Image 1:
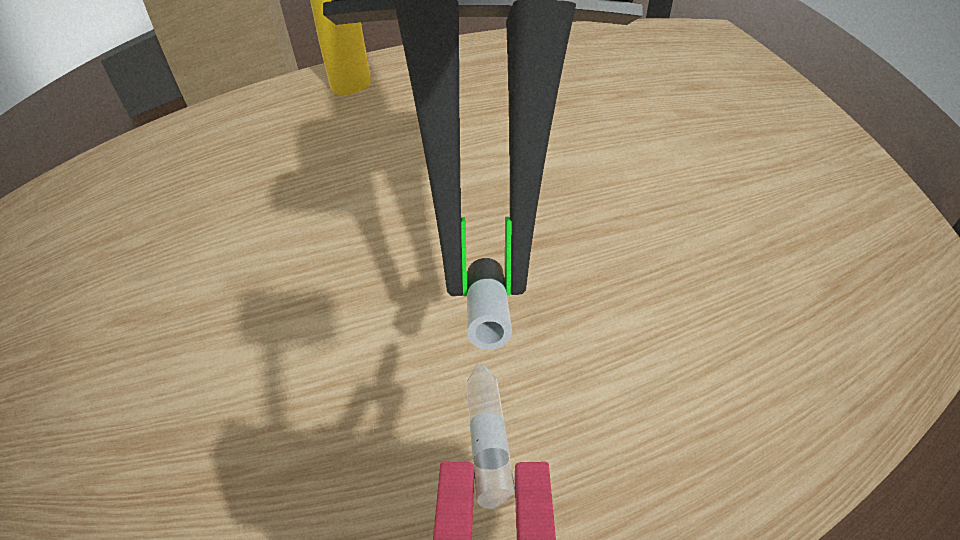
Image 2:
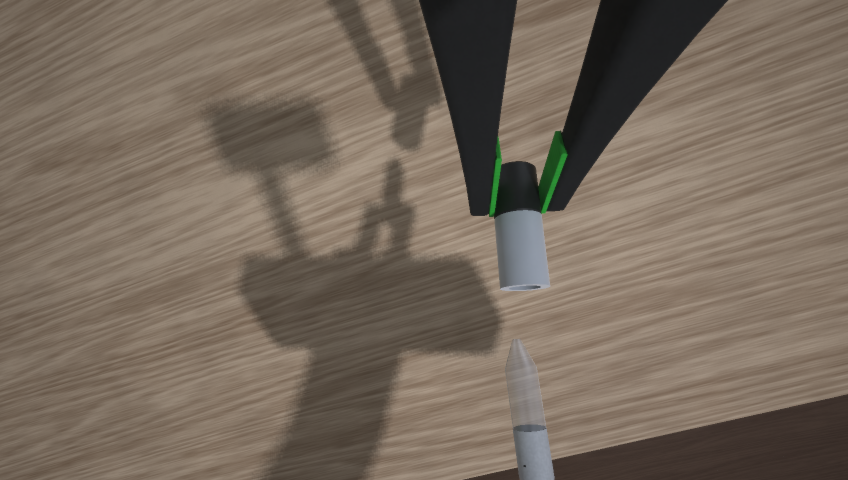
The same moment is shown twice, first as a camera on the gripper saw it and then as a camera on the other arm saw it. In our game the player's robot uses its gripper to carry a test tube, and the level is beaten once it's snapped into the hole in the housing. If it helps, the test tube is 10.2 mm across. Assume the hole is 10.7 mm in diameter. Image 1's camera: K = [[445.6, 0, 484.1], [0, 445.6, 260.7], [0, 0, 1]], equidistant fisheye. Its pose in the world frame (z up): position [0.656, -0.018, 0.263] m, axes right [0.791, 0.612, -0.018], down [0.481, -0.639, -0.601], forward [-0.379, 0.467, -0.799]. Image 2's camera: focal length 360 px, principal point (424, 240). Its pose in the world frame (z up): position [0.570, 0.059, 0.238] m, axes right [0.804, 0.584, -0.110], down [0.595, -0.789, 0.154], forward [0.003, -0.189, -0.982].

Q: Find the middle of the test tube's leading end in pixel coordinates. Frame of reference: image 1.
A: (479, 365)
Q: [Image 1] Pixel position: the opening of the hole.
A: (489, 332)
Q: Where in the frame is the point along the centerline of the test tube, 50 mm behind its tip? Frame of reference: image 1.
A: (495, 487)
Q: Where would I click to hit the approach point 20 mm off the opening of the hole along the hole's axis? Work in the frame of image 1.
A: (492, 369)
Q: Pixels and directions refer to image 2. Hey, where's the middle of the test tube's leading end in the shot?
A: (516, 339)
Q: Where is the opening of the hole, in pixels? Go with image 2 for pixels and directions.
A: (524, 287)
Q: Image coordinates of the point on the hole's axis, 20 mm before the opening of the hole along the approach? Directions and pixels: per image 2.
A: (530, 348)
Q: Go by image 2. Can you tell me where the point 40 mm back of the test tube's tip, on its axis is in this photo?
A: (536, 476)
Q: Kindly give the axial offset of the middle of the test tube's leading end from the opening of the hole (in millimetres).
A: 16.7 mm
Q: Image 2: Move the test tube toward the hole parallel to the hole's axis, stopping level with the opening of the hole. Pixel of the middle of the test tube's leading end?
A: (511, 288)
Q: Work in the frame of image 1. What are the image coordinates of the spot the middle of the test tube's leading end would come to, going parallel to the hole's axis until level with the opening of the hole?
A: (478, 335)
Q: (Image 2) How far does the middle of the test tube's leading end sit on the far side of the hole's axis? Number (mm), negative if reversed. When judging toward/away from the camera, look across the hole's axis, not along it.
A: 0.5
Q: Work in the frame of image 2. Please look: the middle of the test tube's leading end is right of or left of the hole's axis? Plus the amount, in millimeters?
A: left, 4.4 mm
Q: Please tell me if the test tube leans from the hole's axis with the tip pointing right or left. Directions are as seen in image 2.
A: left
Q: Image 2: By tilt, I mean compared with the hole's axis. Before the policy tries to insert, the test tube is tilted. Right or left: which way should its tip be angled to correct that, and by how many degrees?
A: Right, 3 degrees
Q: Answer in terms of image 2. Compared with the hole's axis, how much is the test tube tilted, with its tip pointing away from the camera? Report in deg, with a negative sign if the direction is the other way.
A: 1
